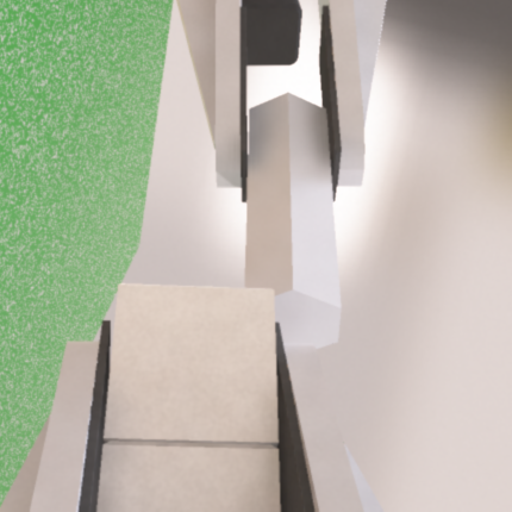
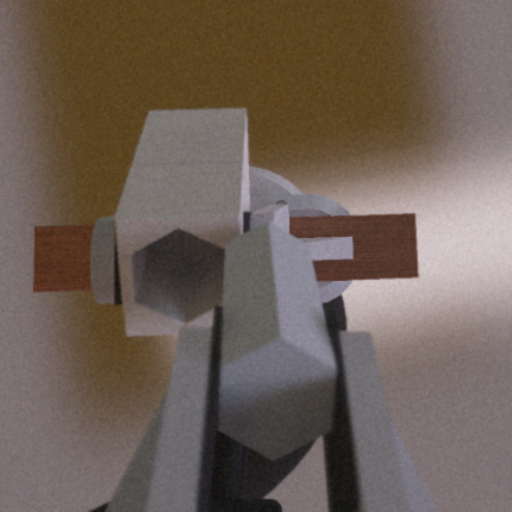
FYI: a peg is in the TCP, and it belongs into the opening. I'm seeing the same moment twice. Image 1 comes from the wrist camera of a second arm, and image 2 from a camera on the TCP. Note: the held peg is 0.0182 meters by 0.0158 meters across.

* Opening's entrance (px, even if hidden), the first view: x=193, y=324
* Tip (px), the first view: x=291, y=324
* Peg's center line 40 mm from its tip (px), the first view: x=288, y=157
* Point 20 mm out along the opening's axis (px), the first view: x=197, y=218
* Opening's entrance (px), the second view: x=181, y=277
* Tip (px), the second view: x=265, y=266
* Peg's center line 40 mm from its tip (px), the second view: x=274, y=366
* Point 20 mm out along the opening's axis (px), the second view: x=171, y=340
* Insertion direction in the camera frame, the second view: [-0.07, -0.35, 0.94]
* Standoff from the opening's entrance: 1.8 mm
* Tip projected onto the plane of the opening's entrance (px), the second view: x=265, y=261
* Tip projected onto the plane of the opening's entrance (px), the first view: x=292, y=334
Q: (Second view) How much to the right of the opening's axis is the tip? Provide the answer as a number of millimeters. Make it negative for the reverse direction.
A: 15.9
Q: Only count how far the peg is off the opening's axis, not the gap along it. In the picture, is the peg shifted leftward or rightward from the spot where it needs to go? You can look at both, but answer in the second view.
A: It's shifted rightward.
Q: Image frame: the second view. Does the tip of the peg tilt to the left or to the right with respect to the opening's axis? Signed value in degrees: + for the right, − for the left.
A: -1
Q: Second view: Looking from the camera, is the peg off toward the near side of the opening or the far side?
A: Near side
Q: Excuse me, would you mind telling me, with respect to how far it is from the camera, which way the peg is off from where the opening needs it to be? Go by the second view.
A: Too near the camera
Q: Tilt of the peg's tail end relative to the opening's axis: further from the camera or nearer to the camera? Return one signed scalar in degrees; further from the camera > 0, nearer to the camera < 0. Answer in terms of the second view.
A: -11
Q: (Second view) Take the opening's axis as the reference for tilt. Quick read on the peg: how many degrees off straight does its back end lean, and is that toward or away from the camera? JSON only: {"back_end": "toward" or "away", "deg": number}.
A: {"back_end": "toward", "deg": 11}
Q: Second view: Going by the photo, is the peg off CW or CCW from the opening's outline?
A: It's off 5° CW.
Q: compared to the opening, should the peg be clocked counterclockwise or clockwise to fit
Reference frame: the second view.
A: counterclockwise
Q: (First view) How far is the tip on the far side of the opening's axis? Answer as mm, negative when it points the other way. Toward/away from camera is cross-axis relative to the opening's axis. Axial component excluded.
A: 4.0
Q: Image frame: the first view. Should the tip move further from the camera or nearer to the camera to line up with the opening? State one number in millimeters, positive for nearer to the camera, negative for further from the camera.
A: 4.0
